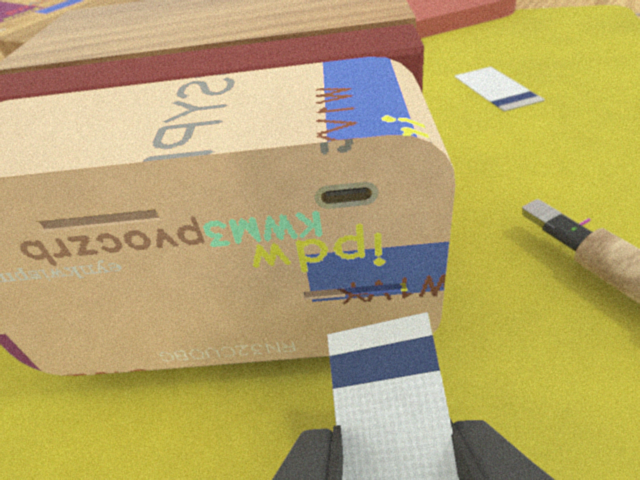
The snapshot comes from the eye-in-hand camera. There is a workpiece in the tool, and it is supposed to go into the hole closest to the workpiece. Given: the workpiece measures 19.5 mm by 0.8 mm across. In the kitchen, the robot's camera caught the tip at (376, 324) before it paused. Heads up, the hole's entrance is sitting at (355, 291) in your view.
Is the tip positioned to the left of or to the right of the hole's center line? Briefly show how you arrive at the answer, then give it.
Tip at (376, 324), hole at (355, 291)
Gap along the axis ≈ 9.1 mm
Pushed straight in, it lands at (371, 287)
Its miss has a component of 16.2 px to the right
Scale that way ≈ 5.05 px/mm
Offset = 16.2 / 5.05 = 3.2 mm
Final answer: right

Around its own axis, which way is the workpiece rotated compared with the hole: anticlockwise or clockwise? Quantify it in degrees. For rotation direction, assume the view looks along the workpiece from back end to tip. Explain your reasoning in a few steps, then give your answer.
Across its tip, its midline runs from (328, 335) to (427, 312)
Matched to the hole, that would run from (323, 330) to (429, 318)
So it's rolled about 22° anticlockwise
Final answer: 22° anticlockwise

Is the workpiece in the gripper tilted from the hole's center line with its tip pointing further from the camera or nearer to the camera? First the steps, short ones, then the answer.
If it were straight, the workpiece would be seen about 53° from end-on
It's seen about 74° from end-on
Its back end leans 74 - 53 = 21° further from the camera, so its tip points nearer to the camera
Final answer: nearer

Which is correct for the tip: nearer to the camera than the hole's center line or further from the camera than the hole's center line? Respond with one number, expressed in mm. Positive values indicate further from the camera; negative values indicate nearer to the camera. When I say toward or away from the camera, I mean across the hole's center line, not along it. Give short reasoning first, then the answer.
Tip at (376, 324), hole at (355, 291)
Gap along the axis ≈ 9.1 mm
Pushed straight in, it lands at (371, 287)
Its miss has a component of 2.5 px nearer to the camera
Scale that way ≈ 3.34 px/mm
Offset = 2.5 / 3.34 = 0.7 mm
Final answer: -0.7

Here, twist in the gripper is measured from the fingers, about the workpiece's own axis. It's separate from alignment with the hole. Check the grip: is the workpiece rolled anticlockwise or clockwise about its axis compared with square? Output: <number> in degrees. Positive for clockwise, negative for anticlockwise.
-22

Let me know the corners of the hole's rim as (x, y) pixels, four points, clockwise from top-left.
(303, 292), (407, 283), (406, 289), (304, 298)

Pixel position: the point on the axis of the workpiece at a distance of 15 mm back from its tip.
(388, 411)

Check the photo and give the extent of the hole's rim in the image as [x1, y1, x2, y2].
[303, 283, 407, 298]

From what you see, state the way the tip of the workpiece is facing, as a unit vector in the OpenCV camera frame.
[-0.09, -0.89, 0.45]

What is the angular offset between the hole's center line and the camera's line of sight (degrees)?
49

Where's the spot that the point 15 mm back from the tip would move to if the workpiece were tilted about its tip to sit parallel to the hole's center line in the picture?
(386, 400)
